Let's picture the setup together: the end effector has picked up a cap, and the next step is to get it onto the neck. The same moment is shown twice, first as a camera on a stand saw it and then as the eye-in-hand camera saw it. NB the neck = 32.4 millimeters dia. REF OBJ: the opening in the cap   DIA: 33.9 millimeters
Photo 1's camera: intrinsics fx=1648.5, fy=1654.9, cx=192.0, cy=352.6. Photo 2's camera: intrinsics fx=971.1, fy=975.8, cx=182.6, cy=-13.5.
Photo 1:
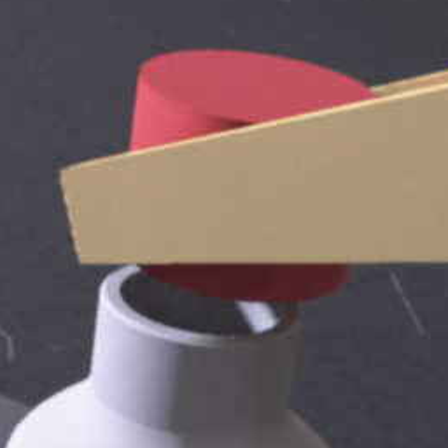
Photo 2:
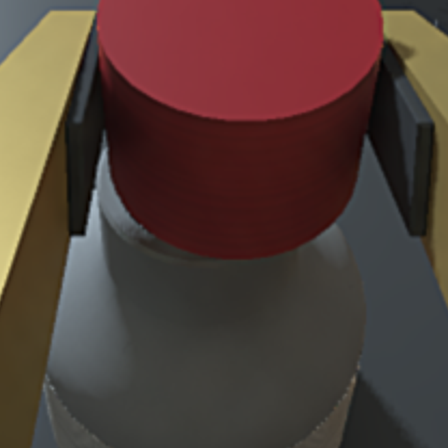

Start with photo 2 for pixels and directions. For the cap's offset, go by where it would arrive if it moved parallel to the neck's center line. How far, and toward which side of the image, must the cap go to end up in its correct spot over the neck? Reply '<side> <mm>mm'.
left 5mm

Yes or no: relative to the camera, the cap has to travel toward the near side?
No

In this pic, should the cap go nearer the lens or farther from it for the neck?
Farther

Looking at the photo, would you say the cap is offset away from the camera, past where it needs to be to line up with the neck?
No
